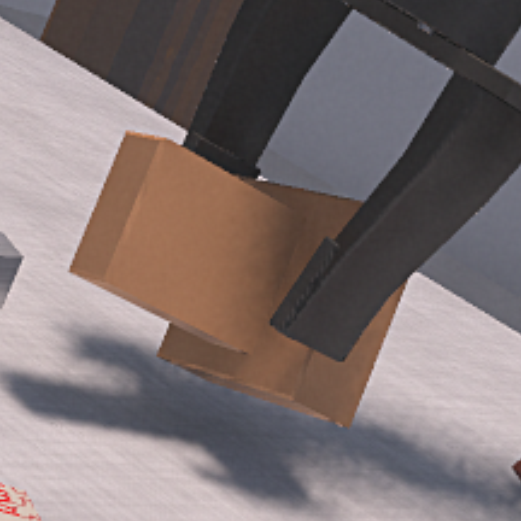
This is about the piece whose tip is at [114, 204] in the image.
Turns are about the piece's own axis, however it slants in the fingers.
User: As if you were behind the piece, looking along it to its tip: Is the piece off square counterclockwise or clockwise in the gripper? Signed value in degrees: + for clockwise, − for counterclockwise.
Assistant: 18

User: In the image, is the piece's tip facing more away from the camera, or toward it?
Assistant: Toward

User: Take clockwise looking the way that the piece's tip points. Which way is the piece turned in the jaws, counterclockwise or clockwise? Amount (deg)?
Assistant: 18° clockwise

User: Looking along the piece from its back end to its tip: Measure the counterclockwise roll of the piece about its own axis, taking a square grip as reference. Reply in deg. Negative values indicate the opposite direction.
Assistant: -18
